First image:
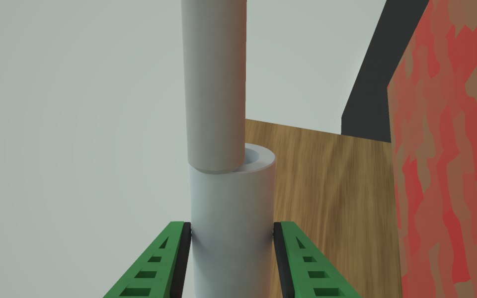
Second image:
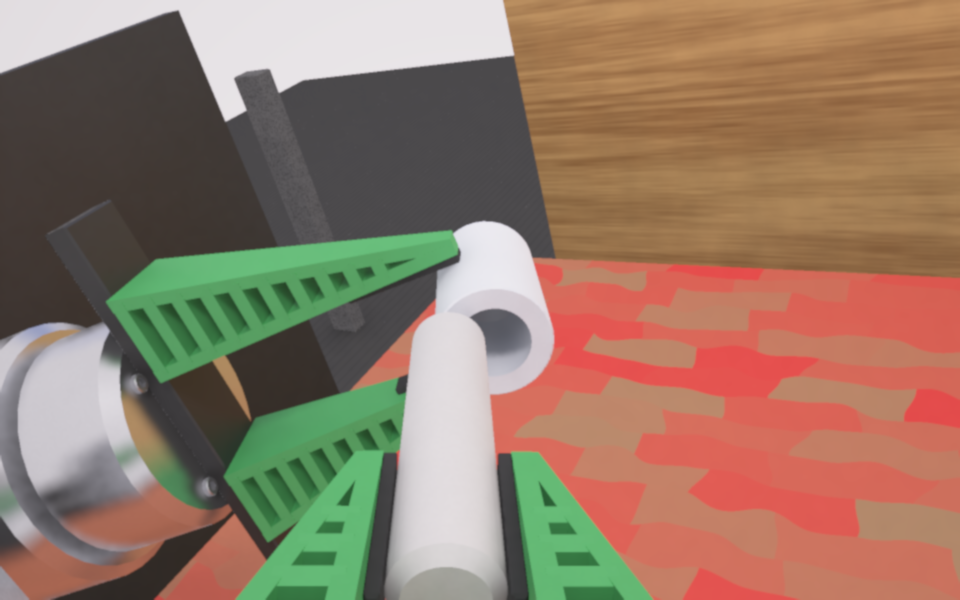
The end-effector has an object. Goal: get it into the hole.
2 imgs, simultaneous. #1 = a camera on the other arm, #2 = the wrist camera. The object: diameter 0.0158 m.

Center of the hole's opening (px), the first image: [232, 155]
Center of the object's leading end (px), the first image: [216, 166]
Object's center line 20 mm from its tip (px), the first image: [215, 95]
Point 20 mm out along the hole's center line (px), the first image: [232, 89]
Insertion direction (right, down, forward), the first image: [0.00, 0.94, 0.34]
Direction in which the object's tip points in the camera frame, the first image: [0.00, 0.94, 0.34]
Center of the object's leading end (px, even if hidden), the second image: [448, 341]
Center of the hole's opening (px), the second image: [494, 343]
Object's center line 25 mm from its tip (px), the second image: [448, 399]
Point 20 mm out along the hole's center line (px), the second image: [499, 387]
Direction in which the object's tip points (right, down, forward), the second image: [-0.02, -0.39, 0.92]
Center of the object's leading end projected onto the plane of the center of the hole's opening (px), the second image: [448, 341]
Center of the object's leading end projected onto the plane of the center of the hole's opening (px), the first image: [216, 166]
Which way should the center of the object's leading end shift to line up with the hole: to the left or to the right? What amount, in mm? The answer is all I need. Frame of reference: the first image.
4.6 mm right
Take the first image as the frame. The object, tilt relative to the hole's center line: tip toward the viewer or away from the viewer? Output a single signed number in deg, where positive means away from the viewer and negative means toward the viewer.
0
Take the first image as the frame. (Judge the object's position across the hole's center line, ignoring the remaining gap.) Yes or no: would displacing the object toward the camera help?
No
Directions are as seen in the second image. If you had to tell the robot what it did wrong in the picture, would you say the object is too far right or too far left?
I'd say it's too far left.
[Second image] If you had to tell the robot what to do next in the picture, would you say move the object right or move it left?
I'd say move it right.
